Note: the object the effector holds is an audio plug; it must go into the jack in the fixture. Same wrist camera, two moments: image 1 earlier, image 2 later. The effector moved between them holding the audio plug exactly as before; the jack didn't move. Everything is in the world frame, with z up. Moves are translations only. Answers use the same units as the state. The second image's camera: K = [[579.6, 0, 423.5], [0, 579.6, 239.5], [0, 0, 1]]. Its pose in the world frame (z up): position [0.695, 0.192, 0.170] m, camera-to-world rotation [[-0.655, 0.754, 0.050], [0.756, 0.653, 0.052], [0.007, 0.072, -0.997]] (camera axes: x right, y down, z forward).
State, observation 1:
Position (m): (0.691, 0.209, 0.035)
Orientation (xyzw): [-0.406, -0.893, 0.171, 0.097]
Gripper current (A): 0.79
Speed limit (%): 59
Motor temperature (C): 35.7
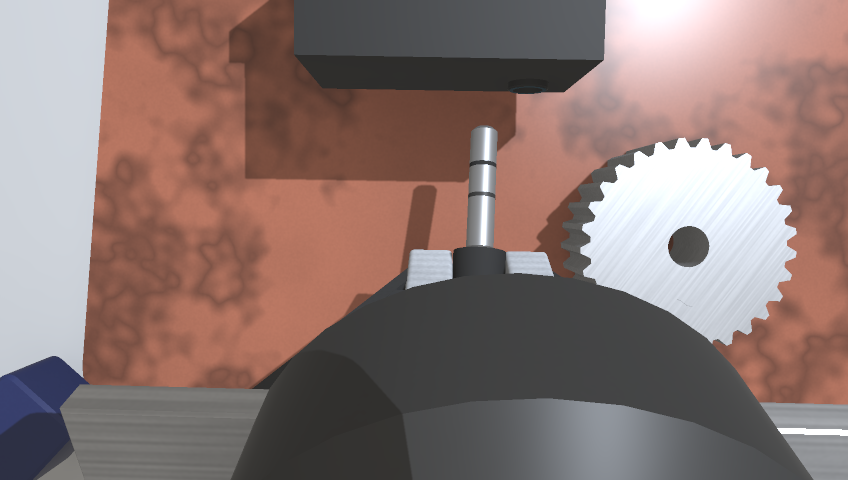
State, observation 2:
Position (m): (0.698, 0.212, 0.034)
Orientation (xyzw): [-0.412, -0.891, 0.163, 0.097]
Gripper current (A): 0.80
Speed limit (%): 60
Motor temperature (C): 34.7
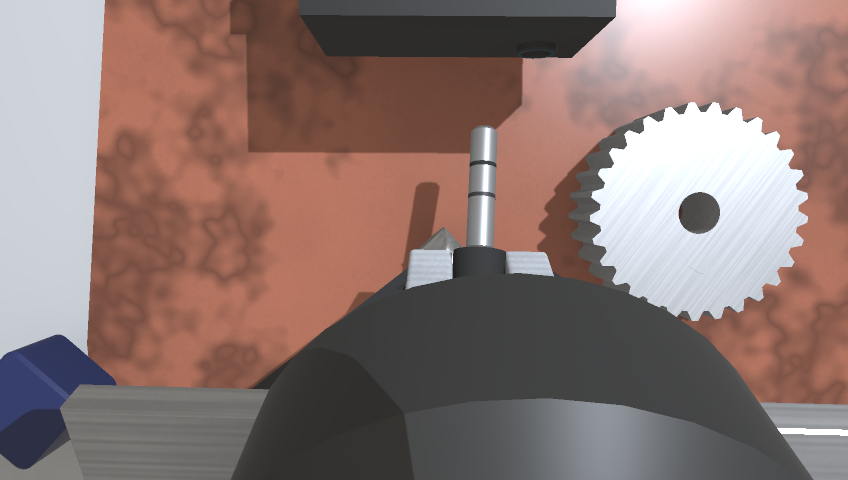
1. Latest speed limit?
60%
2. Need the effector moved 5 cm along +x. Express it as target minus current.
(0.050, 0.000, 0.000)
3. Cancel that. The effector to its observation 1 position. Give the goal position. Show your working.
Now at (0.698, 0.212, 0.034)
Move by (-0.007, -0.003, 0.001)
x: 0.698 - 0.007 = 0.691
y: 0.212 - 0.003 = 0.209
z: 0.034 + 0.001 = 0.035
Answer: (0.691, 0.209, 0.035)
